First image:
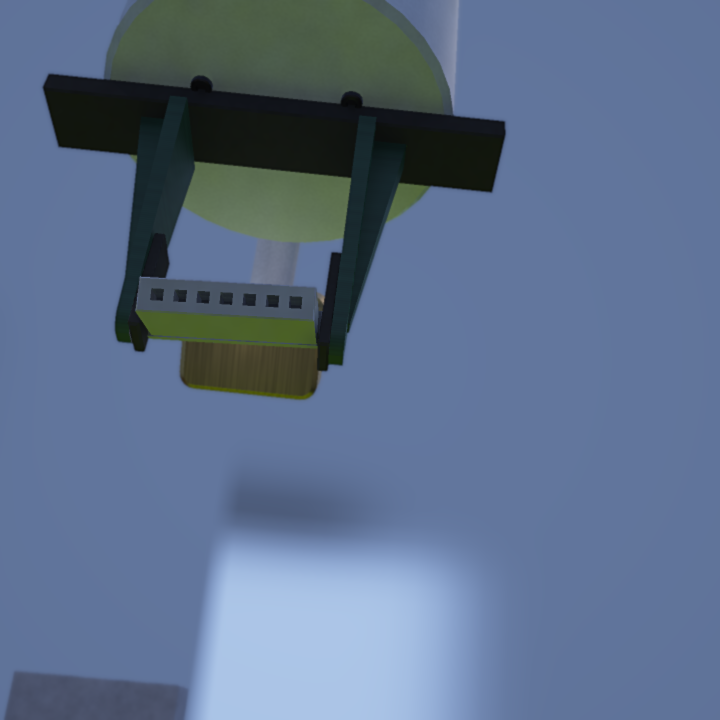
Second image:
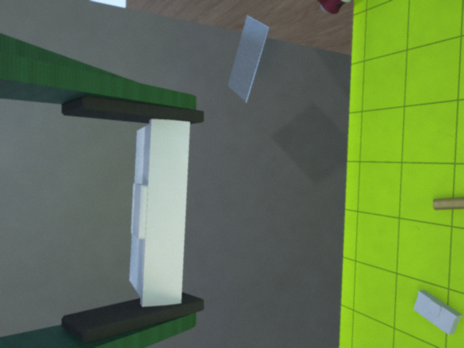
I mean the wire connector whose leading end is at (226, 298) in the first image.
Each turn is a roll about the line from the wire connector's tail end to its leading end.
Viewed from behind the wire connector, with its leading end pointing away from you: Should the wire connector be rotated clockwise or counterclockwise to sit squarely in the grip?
counterclockwise

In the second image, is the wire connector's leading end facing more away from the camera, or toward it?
away

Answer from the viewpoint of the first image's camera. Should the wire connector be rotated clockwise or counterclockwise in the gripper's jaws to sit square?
clockwise
